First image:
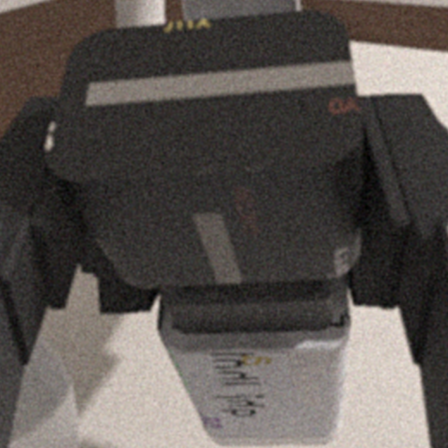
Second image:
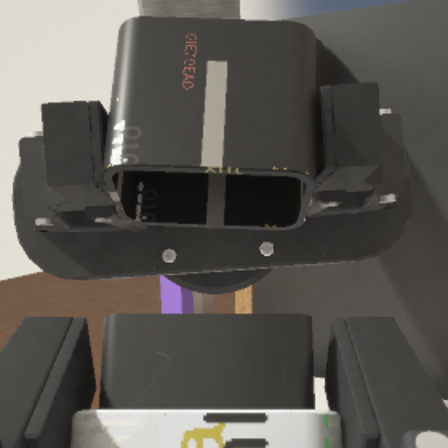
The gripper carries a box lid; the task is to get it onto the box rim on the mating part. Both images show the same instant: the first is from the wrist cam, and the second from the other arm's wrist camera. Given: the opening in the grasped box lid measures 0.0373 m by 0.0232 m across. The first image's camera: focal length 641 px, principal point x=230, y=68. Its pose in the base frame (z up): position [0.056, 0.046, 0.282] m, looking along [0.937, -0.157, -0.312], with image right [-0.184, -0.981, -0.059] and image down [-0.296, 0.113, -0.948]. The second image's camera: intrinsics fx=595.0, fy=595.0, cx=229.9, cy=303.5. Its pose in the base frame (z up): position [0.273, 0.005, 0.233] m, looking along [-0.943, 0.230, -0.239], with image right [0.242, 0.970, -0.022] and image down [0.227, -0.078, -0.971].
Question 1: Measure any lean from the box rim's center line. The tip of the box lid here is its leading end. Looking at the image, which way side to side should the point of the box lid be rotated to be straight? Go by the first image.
Left
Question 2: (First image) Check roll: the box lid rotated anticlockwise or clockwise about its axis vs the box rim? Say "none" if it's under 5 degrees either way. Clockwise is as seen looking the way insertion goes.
none
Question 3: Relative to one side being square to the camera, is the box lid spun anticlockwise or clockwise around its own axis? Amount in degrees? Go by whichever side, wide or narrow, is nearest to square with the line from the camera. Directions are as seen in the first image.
clockwise, 14 degrees
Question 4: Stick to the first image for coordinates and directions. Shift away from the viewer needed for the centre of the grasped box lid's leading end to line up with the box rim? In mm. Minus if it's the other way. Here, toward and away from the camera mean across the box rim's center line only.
5.3
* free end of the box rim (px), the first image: x=246, y=253
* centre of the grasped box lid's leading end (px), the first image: x=235, y=208
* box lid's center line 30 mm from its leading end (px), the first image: x=206, y=103
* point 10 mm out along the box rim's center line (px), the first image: x=242, y=230
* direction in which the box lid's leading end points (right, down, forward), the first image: [0.14, 0.65, 0.74]
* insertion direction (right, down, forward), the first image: [0.10, 0.67, 0.73]
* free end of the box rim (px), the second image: x=209, y=328
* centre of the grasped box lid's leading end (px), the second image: x=210, y=201
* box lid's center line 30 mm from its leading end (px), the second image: x=217, y=76
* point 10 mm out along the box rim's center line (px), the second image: x=210, y=276
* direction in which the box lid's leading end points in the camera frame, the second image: [-0.04, 0.96, -0.29]
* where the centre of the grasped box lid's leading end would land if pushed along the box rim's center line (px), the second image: x=208, y=334
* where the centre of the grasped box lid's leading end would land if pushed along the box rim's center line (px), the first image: x=248, y=277
